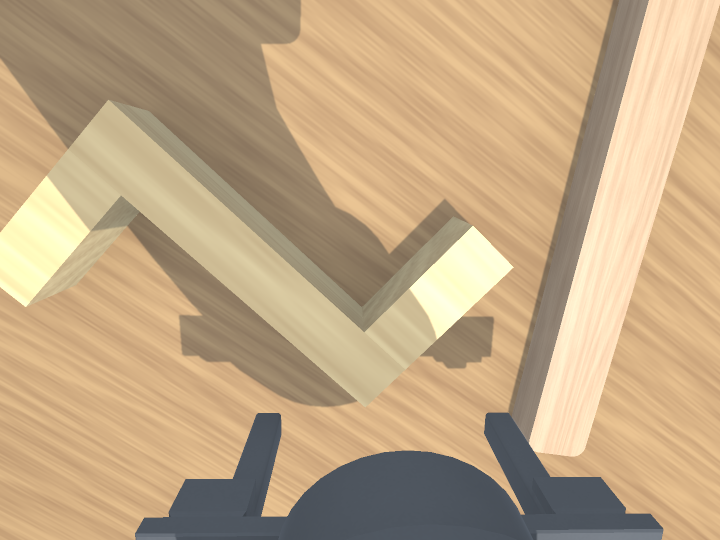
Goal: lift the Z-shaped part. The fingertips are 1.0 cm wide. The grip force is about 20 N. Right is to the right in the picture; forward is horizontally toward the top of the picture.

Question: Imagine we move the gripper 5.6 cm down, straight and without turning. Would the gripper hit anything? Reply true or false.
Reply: true

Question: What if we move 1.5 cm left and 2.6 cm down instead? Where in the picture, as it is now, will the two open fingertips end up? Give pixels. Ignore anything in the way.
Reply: [254, 389] and [430, 389]

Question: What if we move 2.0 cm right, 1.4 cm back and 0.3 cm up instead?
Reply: [337, 460] and [536, 459]
